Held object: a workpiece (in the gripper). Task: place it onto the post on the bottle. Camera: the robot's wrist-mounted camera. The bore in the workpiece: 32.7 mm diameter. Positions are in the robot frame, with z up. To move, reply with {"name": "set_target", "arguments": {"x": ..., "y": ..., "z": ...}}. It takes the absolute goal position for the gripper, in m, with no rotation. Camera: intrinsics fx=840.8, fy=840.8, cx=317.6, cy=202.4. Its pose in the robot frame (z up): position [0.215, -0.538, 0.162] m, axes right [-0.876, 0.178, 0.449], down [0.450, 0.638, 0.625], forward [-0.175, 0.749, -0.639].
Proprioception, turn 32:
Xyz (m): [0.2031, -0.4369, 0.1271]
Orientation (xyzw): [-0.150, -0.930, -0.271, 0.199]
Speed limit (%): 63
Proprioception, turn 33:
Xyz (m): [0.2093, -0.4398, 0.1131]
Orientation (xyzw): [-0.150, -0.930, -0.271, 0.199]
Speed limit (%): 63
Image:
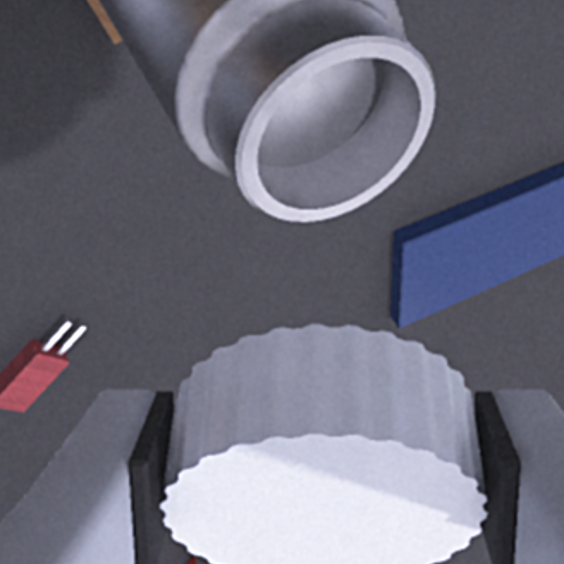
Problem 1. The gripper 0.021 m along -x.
{"name": "set_target", "arguments": {"x": 0.1883, "y": -0.4398, "z": 0.1131}}
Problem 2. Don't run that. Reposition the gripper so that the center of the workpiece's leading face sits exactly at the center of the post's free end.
{"name": "set_target", "arguments": {"x": 0.1888, "y": -0.4539, "z": 0.0844}}
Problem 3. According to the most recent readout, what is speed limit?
63%
